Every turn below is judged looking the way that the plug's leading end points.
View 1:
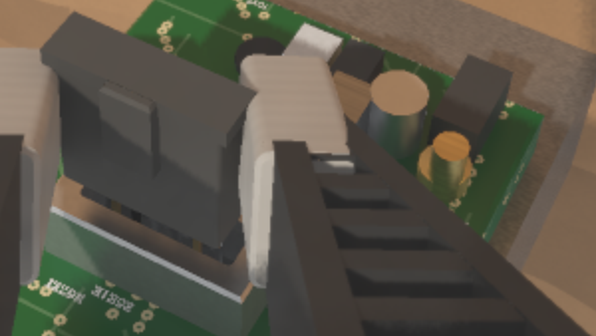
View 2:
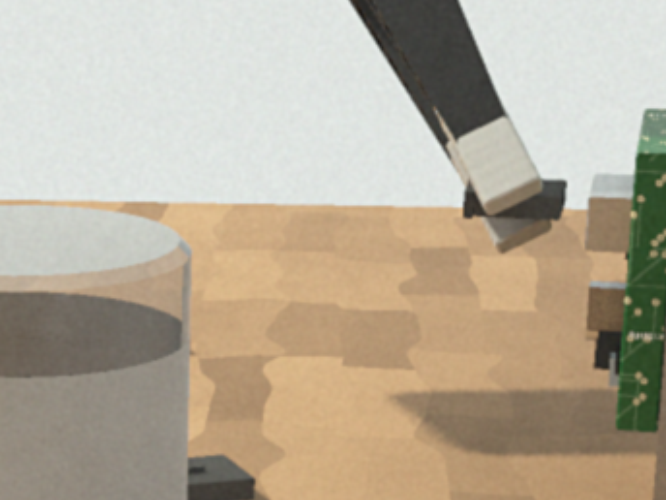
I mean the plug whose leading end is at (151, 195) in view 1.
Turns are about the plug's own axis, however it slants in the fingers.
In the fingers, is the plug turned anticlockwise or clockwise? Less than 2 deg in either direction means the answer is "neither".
clockwise
